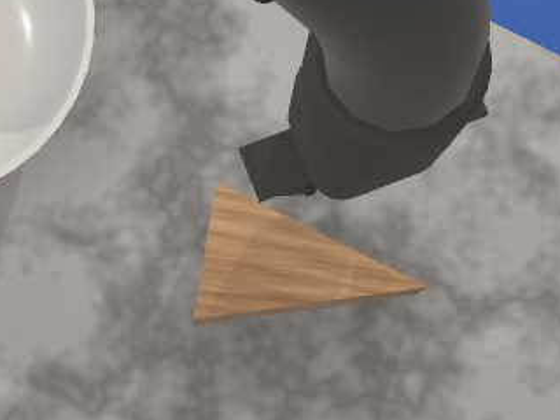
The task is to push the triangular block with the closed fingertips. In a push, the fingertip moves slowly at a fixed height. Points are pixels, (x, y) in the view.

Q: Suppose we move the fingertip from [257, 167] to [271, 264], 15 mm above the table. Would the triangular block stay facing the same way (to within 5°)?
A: No
